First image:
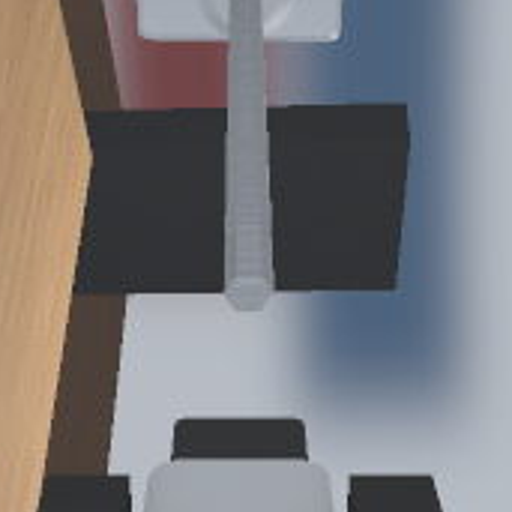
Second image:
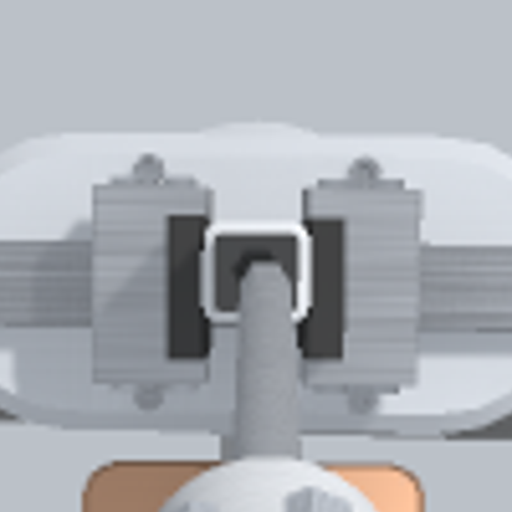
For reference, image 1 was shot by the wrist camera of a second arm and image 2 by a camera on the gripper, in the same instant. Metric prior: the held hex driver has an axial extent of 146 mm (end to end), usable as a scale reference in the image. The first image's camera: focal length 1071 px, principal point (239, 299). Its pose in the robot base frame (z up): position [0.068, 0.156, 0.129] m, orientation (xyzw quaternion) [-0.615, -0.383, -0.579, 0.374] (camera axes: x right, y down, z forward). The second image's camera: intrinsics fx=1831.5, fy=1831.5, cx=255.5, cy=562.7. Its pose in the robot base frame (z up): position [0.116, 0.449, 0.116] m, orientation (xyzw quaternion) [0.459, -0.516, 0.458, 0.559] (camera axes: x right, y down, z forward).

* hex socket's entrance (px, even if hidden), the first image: (239, 468)
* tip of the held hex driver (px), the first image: (249, 296)
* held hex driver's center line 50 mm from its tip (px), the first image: (246, 79)
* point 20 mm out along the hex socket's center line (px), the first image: (239, 349)
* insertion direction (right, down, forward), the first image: [0.00, 0.43, -0.90]
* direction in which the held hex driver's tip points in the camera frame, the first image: [0.00, 0.61, -0.79]
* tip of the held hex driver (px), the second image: (265, 284)
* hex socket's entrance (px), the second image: (256, 272)
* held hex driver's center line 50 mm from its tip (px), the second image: (266, 428)
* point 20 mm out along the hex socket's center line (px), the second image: (256, 272)
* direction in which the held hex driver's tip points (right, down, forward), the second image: [0.00, -0.37, 0.93]
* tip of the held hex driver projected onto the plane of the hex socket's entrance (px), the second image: (264, 282)
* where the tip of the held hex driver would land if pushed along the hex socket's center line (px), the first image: (252, 456)

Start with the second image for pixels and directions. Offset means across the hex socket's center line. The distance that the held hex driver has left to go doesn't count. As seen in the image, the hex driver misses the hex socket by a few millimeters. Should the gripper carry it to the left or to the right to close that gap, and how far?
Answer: To the left, 1.0 mm

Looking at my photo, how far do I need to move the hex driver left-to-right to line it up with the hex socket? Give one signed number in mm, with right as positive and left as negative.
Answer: -1.0 mm

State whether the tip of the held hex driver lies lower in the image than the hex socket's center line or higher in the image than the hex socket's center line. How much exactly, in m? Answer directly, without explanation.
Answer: lower, 0.0012 m

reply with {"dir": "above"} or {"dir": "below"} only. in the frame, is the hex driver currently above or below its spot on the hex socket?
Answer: {"dir": "below"}

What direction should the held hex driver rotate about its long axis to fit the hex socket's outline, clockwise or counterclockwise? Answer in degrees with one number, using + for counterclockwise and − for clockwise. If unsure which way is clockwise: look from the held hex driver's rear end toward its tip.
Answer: 0

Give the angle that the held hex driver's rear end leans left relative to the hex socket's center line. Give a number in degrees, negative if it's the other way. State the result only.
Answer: 0

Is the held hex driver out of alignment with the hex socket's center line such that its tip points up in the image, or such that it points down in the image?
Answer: up

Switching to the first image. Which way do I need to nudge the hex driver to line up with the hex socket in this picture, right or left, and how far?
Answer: Left, 1.0 mm

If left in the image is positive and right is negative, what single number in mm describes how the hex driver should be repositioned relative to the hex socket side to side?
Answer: +1.0 mm
